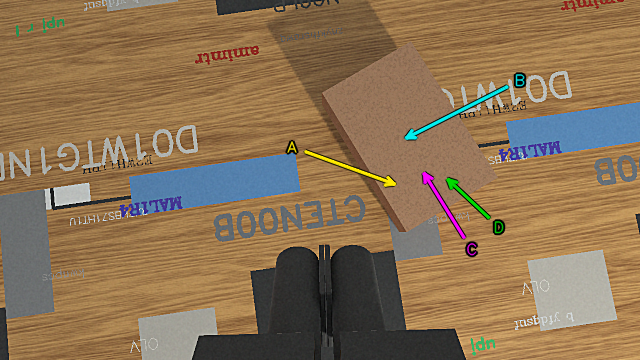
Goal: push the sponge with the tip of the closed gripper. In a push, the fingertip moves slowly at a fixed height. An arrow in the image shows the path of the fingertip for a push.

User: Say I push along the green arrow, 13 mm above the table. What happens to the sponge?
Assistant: It slides along with almost no turn.

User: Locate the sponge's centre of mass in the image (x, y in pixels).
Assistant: (404, 139)
